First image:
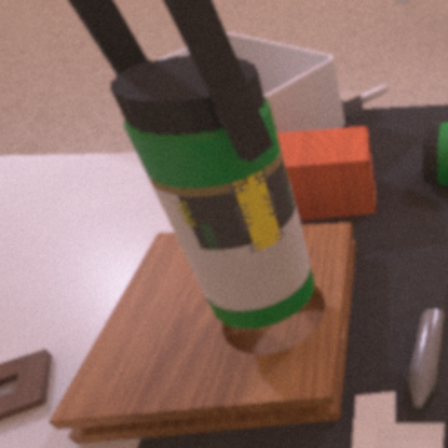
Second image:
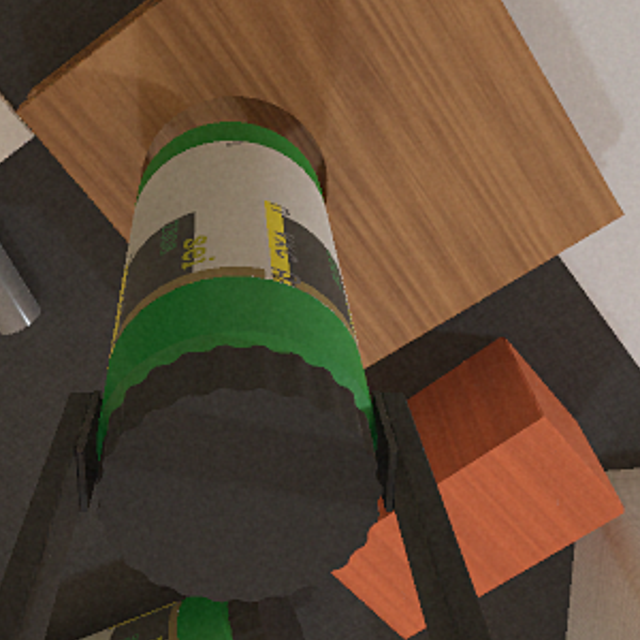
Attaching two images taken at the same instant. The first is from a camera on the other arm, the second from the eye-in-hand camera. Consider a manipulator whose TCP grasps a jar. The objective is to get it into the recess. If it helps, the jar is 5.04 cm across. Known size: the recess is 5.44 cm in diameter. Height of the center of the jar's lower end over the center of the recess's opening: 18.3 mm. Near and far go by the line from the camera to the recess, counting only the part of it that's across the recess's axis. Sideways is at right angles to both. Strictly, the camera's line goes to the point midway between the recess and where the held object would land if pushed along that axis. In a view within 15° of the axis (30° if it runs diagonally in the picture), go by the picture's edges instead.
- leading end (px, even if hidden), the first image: (265, 294)
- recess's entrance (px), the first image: (275, 312)
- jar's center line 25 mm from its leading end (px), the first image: (252, 258)
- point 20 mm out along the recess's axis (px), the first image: (265, 289)
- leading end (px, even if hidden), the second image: (229, 207)
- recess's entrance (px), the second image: (234, 188)
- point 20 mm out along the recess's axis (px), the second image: (234, 215)
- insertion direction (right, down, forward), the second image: [0.00, -0.47, 0.88]
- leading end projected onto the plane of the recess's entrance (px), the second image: (229, 183)
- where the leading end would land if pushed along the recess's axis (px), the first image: (274, 315)

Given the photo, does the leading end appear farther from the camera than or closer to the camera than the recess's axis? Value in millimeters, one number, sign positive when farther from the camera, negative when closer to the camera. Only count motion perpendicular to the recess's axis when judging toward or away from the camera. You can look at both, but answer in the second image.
-1.6

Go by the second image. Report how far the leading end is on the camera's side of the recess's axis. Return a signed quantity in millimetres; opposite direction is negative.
1.6

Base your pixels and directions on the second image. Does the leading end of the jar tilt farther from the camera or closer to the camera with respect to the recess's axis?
closer

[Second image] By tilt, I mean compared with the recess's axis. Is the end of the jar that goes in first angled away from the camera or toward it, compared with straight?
toward

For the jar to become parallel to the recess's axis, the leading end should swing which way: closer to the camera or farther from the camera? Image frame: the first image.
farther

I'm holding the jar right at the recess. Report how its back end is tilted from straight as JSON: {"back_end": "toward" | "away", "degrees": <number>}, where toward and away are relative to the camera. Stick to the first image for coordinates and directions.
{"back_end": "away", "degrees": 2.3}

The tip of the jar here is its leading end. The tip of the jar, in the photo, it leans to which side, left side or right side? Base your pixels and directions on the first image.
left

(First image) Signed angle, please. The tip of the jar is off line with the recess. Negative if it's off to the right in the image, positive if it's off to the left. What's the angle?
2.2°
